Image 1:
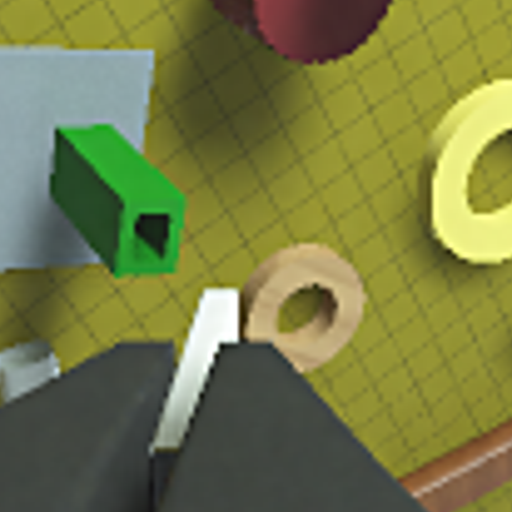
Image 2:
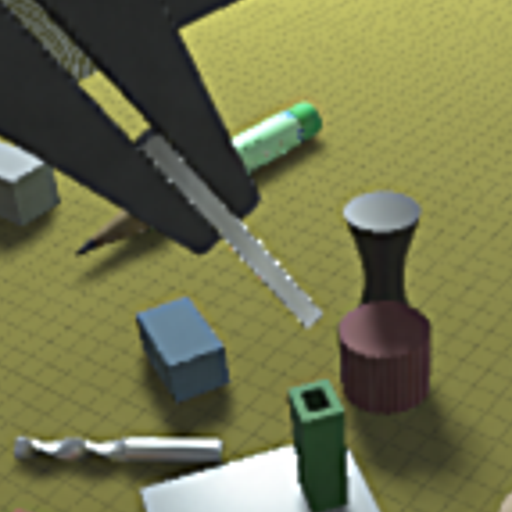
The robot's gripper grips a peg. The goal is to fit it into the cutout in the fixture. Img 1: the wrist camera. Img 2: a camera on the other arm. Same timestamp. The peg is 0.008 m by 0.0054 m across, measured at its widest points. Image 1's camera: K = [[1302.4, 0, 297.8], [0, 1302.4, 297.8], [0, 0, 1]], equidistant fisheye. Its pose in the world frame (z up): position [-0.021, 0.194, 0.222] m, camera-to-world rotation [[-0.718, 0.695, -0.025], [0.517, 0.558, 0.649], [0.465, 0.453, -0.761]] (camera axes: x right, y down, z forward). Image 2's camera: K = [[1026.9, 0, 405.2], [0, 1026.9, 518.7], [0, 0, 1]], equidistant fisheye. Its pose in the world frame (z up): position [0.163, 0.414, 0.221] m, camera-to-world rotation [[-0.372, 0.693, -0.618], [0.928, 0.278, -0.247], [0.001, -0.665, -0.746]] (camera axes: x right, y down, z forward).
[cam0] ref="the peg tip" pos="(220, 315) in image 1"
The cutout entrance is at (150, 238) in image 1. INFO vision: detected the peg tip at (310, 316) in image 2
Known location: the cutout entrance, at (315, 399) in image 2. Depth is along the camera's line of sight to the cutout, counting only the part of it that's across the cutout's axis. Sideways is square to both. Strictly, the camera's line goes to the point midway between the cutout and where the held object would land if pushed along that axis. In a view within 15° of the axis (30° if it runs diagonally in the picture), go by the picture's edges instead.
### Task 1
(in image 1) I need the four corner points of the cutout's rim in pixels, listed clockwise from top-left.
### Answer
(136, 214), (171, 212), (164, 261), (129, 263)
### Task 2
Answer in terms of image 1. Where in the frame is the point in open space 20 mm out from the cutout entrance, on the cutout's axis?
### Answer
(198, 291)
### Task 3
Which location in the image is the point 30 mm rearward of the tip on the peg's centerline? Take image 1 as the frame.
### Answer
(201, 382)
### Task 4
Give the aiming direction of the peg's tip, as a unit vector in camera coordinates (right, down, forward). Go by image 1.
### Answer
[0.02, -0.27, 0.96]
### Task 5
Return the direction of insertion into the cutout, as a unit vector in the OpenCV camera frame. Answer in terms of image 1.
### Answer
[-0.47, -0.45, 0.76]
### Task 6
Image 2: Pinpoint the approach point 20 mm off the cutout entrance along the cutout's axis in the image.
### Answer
(310, 340)
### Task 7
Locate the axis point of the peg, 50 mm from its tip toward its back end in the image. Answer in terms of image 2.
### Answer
(179, 173)
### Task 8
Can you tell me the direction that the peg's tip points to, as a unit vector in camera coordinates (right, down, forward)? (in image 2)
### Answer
[0.53, 0.54, 0.66]
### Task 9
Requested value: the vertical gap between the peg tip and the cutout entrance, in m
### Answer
0.027 m
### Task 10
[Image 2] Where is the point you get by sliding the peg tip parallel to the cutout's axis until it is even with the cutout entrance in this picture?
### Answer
(316, 400)
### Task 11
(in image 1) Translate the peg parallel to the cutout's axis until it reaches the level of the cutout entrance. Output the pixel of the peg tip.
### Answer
(151, 239)
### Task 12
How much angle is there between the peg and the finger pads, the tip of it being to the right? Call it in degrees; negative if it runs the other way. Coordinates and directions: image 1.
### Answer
0.0
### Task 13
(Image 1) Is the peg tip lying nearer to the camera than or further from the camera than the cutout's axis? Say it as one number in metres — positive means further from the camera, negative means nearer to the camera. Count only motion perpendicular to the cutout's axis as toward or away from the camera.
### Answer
0.000
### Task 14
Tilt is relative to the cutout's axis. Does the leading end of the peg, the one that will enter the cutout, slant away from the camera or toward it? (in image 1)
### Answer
away
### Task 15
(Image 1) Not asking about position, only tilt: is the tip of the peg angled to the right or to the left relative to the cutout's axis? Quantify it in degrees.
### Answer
Right, 14.6°
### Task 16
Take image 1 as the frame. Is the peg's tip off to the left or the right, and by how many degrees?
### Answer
The right, 14.6°
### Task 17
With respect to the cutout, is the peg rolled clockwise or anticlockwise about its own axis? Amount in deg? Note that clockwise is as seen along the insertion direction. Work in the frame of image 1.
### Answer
Can't tell exactly from this view: somewhere between 14.0° clockwise and 16.0° anticlockwise. I'd look again from closer, or from another side.
